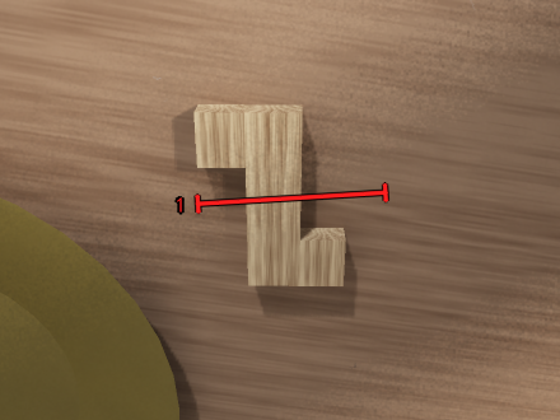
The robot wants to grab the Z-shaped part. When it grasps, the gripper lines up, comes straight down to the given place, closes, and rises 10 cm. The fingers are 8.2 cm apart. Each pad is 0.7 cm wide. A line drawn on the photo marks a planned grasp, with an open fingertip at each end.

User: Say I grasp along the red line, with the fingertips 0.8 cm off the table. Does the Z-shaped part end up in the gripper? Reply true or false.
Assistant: true
